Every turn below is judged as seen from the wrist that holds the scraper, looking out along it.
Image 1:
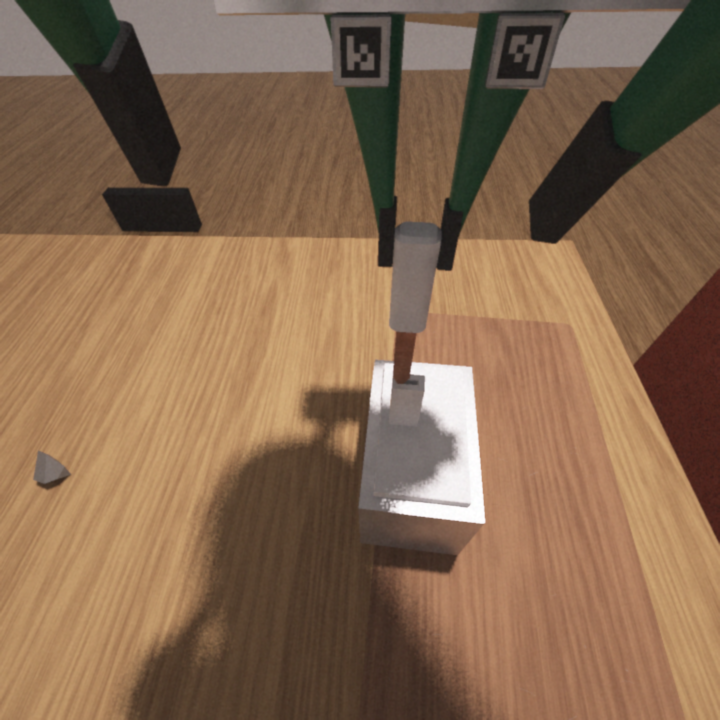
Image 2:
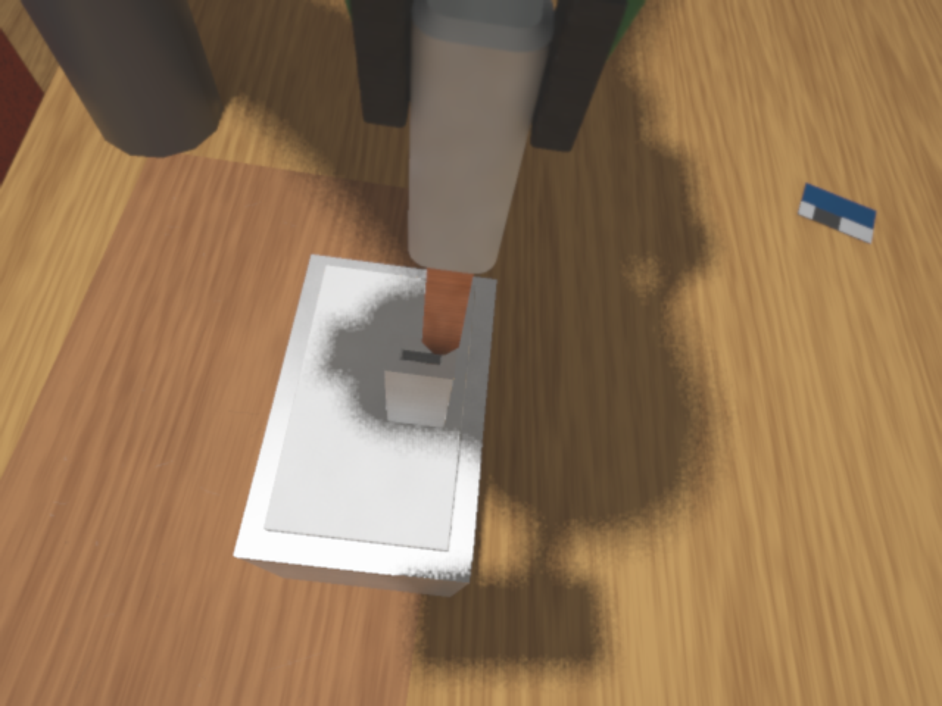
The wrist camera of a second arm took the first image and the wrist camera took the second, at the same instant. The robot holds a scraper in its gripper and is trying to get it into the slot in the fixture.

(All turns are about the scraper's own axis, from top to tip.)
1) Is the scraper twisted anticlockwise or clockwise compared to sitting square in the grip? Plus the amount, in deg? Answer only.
0 deg

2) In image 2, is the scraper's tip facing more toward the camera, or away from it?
away
